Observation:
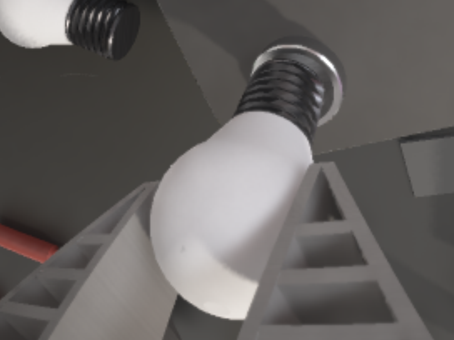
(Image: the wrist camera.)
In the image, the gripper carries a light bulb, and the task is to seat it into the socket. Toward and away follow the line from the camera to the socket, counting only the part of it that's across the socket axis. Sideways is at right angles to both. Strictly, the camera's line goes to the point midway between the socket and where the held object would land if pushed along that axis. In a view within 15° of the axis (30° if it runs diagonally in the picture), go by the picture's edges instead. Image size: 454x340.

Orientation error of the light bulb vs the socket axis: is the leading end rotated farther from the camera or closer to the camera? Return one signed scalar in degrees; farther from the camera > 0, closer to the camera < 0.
-7

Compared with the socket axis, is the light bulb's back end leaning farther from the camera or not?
Yes

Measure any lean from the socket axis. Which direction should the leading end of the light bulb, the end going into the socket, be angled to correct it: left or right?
right

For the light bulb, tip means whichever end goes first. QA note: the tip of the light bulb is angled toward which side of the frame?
Left

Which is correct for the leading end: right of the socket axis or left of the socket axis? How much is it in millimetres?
1 mm left

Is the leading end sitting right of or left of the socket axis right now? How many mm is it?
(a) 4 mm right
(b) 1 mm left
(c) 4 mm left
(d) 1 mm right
b

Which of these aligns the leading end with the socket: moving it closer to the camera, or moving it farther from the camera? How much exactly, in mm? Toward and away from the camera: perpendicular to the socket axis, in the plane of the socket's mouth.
2 mm farther

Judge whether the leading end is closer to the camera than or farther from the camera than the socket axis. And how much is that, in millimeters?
2 mm closer
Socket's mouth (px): (294, 90)
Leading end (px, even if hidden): (288, 88)
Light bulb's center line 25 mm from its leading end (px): (256, 177)
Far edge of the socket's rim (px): (279, 118)
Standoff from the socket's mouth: 3 mm
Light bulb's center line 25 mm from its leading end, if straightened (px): (249, 161)
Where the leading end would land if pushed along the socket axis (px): (292, 81)
